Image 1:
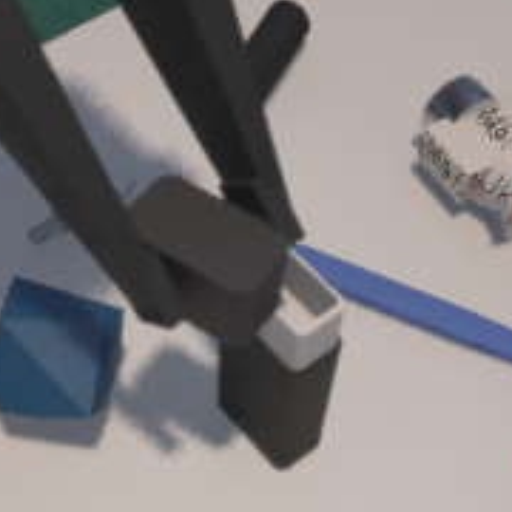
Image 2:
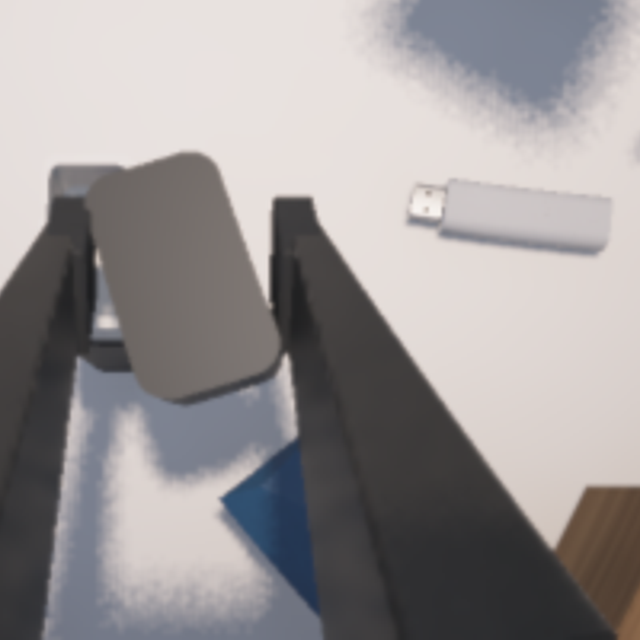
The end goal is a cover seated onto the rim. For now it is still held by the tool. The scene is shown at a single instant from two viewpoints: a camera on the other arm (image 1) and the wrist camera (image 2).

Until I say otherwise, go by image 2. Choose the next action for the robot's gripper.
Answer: Tilt the cover's rear end 3 degrees to the right, pivoting on its bottom. Roll it 17 degrees clockwise, as seen from its rear end. Shift the cover 16 mm to the left and 9 mm toward the top of the picture. Then push it straight on.
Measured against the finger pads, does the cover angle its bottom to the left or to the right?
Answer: right
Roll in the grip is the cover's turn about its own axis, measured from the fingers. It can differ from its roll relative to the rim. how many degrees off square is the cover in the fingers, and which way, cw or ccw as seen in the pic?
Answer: 17° ccw
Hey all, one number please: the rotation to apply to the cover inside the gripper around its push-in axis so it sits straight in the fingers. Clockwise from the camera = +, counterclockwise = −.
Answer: 17°
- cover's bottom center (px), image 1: (202, 289)
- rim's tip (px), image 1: (283, 280)
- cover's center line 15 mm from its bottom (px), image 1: (204, 243)
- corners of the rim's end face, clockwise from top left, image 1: (219, 256), (267, 226), (349, 304), (300, 338)
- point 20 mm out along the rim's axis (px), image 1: (290, 219)
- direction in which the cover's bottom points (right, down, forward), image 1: [-0.05, 0.49, 0.87]
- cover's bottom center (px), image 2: (194, 293)
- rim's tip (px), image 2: (86, 239)
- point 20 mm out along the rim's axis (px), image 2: (64, 207)
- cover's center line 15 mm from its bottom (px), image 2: (182, 276)
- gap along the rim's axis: 1 mm
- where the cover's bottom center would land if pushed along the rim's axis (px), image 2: (194, 294)
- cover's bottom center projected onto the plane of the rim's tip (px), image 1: (202, 292)
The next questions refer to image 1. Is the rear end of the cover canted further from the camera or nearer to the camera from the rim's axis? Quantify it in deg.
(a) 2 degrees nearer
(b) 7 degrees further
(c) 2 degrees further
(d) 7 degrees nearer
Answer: c
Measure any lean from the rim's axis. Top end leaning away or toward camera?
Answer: away
